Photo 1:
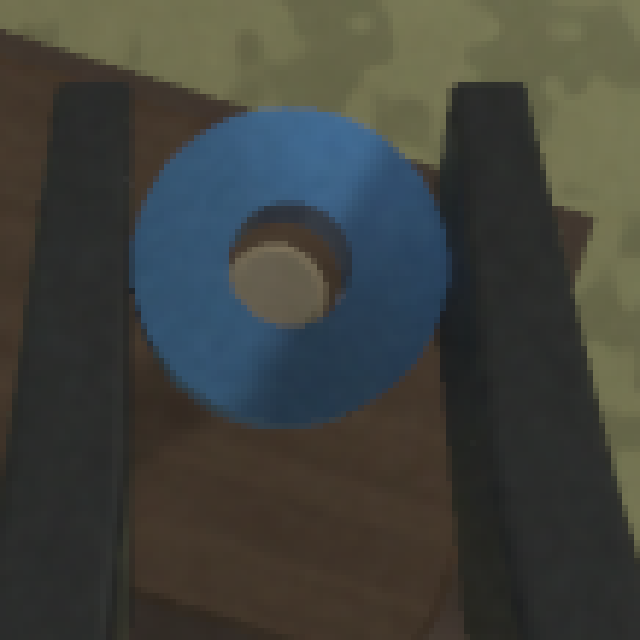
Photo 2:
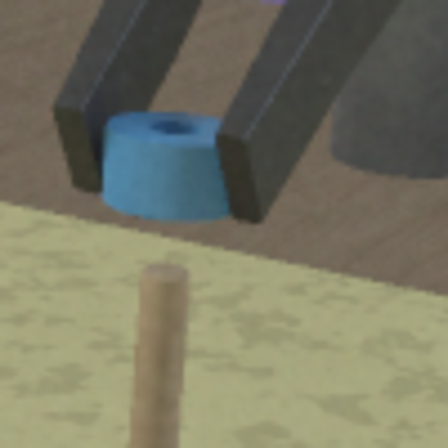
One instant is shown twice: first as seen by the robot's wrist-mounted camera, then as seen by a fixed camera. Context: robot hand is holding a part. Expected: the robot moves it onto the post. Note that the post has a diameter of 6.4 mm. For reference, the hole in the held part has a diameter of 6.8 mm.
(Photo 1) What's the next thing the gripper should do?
It's lined up and straight, so guide it straight on.
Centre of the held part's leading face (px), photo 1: (281, 280)
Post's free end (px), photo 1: (274, 294)
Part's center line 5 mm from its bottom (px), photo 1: (285, 272)
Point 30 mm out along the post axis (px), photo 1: (301, 238)
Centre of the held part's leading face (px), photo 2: (171, 203)
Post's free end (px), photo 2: (166, 268)
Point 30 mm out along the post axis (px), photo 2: (183, 35)
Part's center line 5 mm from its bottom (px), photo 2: (173, 164)
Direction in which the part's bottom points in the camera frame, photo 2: [-0.06, 0.97, 0.24]
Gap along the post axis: 8.6 mm
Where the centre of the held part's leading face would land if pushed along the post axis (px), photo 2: (166, 268)
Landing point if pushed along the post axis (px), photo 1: (274, 294)
